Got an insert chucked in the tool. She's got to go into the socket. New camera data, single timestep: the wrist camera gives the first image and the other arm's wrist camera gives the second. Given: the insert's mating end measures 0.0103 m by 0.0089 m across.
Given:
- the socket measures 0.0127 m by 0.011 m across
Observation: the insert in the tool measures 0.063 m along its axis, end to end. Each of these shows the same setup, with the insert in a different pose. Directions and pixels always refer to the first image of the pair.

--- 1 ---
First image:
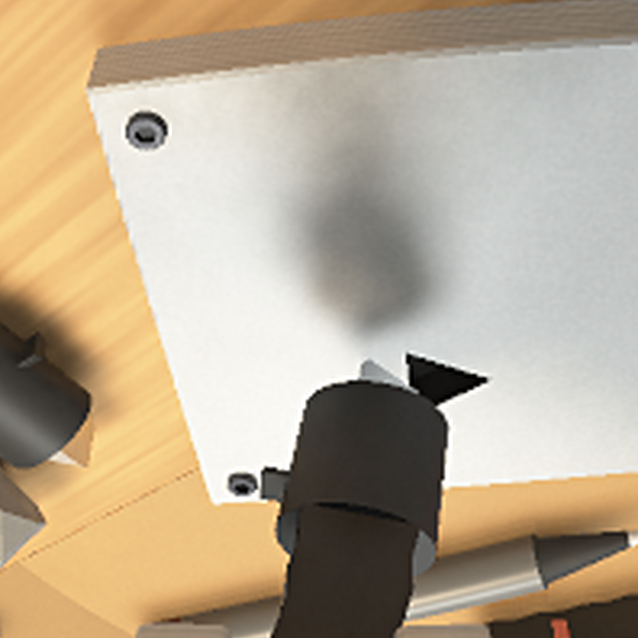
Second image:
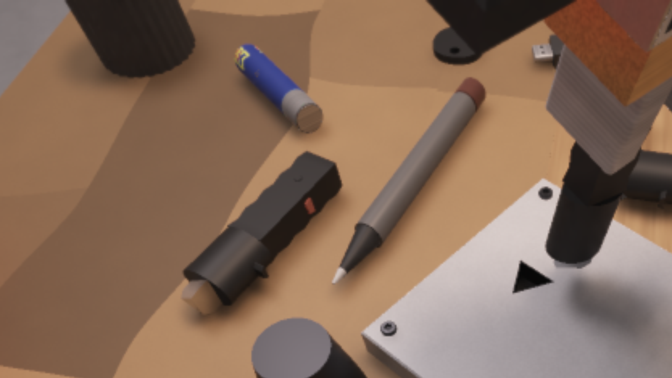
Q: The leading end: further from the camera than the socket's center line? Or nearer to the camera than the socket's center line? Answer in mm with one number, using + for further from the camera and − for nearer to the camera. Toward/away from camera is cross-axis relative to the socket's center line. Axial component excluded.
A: -7.8
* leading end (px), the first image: (382, 384)
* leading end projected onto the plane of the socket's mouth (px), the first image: (380, 346)
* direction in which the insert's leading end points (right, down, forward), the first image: [0.17, -0.66, 0.73]
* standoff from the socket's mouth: 6.5 mm

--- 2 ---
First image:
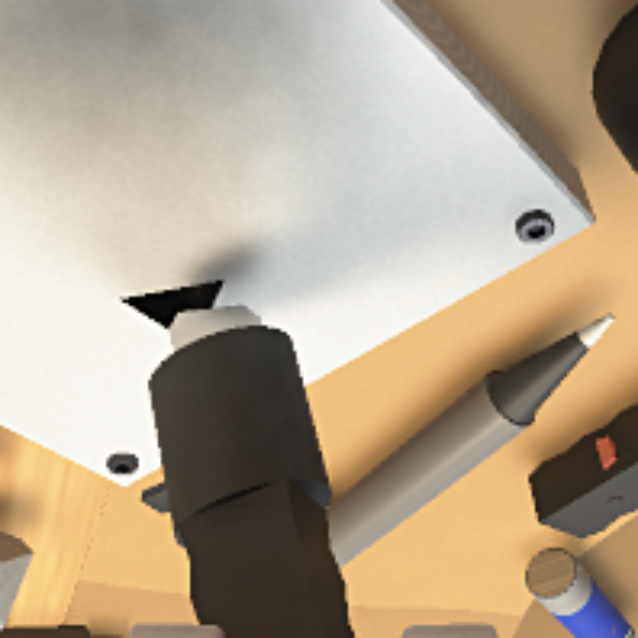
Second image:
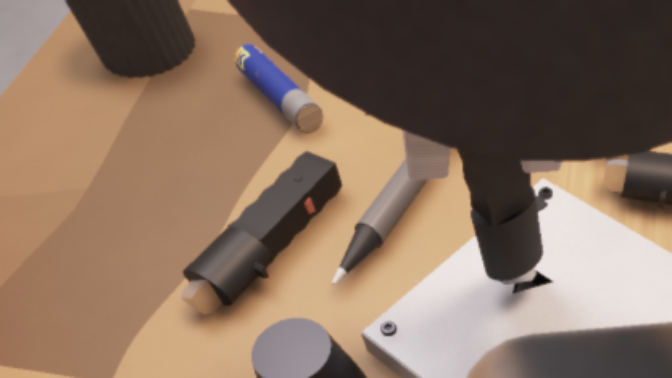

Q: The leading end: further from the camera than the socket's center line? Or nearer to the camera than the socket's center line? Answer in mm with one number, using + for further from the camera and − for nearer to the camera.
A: -2.5
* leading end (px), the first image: (210, 320)
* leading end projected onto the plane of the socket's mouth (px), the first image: (209, 294)
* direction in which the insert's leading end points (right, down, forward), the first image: [-0.21, -0.82, 0.54]
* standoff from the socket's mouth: 3.8 mm

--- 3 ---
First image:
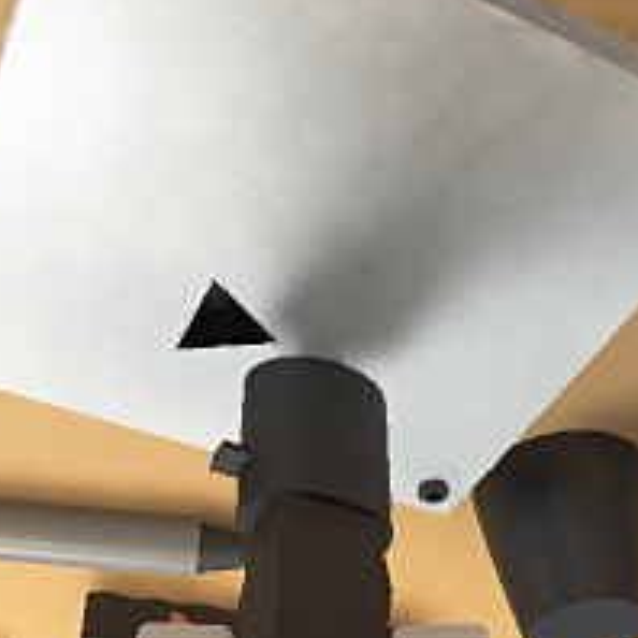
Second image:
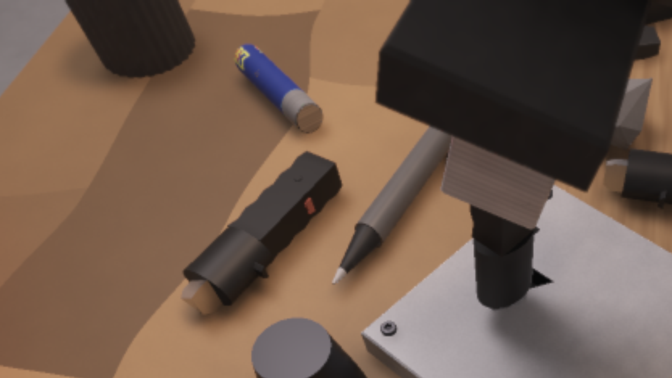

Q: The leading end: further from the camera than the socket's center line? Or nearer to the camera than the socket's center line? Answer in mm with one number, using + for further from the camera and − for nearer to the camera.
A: 3.7
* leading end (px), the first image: (315, 355)
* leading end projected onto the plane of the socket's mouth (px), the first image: (315, 348)
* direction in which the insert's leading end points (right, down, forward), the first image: [0.02, -0.73, 0.68]
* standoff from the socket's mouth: 1.2 mm

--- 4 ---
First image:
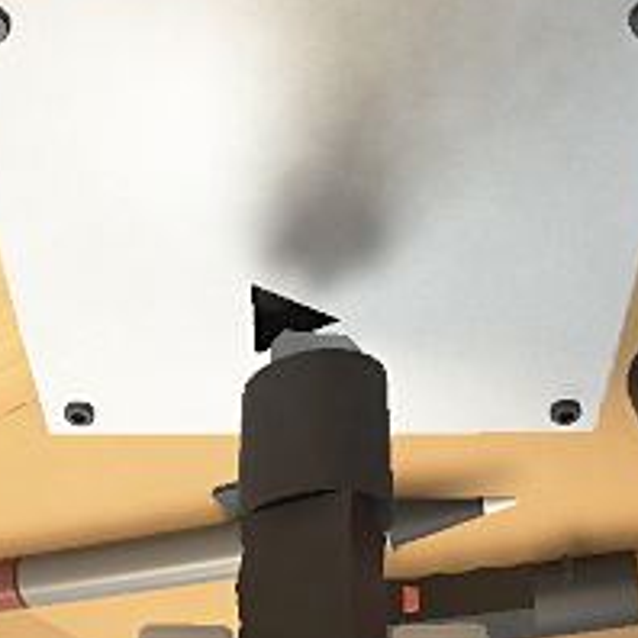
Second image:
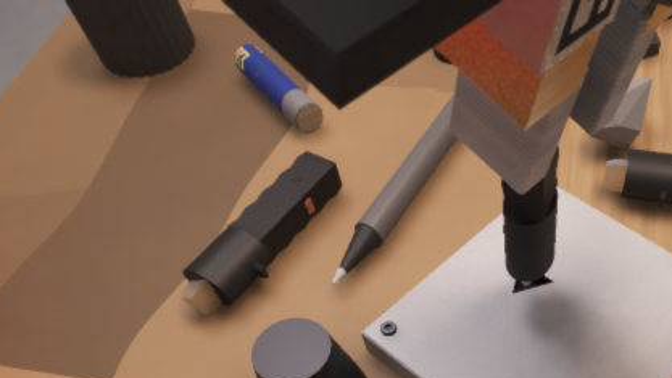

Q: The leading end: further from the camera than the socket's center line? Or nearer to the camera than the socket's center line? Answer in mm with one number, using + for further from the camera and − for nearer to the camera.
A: -3.6
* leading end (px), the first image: (314, 345)
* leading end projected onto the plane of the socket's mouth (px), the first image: (314, 300)
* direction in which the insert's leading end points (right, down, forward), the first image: [0.01, -0.76, 0.65]
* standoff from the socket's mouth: 7.5 mm

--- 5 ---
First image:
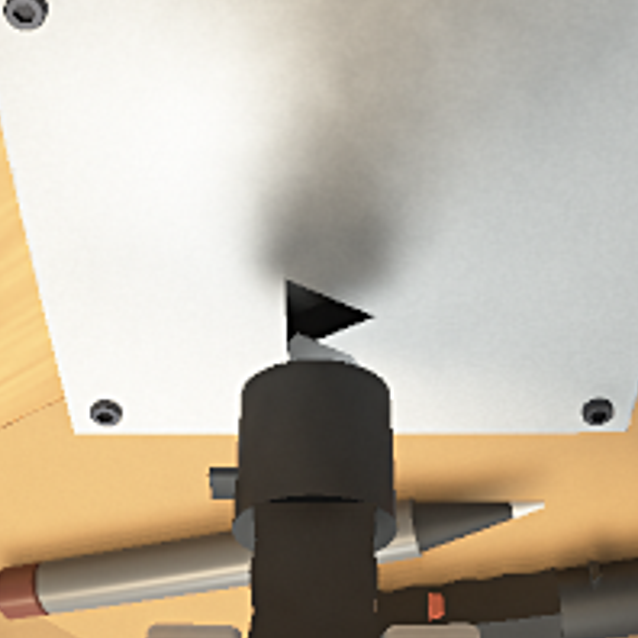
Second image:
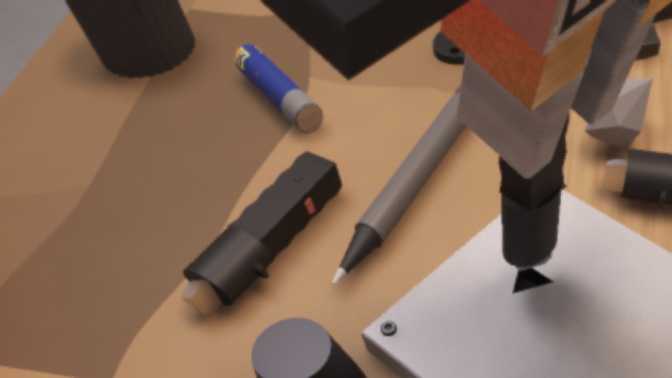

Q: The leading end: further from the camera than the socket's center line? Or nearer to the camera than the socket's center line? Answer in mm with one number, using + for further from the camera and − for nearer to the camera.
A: 0.0
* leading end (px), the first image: (315, 355)
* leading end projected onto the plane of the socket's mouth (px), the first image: (315, 316)
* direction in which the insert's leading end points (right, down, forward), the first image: [0.02, -0.73, 0.68]
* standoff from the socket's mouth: 6.6 mm
